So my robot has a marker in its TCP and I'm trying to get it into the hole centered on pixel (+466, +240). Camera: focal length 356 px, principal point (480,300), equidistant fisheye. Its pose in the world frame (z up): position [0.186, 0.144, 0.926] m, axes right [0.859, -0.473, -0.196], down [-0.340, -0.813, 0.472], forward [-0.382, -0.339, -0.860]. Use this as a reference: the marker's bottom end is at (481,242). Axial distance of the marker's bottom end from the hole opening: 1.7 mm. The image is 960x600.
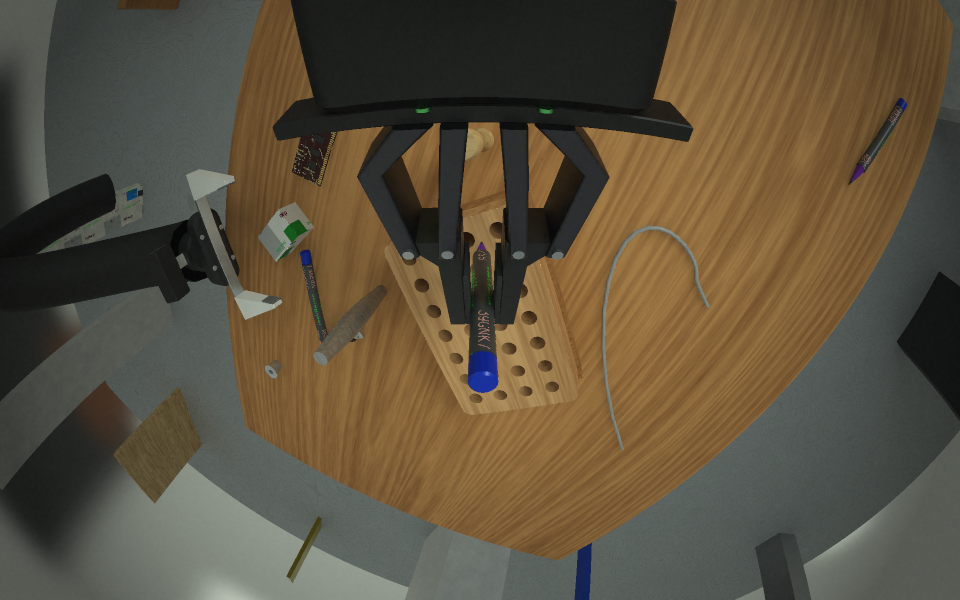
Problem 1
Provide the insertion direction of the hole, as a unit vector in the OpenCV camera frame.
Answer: [0.20, -0.47, 0.86]
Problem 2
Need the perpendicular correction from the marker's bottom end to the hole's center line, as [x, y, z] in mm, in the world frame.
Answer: [-9.9, 5.9, 0.0]
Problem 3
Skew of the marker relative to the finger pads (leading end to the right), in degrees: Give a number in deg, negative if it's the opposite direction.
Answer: 0.0
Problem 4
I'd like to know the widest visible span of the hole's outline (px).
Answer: 17 px
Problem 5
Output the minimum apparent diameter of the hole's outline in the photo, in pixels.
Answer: 16 px
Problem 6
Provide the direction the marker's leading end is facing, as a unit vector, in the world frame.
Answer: [-0.14, 0.15, -0.98]
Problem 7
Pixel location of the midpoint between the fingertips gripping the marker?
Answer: (482,307)
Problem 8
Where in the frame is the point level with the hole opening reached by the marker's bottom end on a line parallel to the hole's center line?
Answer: (482,241)
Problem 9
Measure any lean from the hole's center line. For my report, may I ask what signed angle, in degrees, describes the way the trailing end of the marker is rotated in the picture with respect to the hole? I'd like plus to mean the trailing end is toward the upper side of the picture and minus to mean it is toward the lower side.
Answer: -3.6°
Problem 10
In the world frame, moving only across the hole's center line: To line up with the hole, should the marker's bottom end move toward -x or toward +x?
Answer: -x
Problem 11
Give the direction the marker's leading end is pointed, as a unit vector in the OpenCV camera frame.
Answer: [0.00, -0.54, 0.84]
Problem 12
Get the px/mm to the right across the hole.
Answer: 1.4
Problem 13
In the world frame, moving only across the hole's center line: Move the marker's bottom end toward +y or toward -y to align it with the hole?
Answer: +y
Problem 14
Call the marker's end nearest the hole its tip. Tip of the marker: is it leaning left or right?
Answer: Left.
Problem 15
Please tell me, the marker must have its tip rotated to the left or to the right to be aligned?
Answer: To the right.
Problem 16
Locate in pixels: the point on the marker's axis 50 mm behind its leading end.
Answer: (481,275)
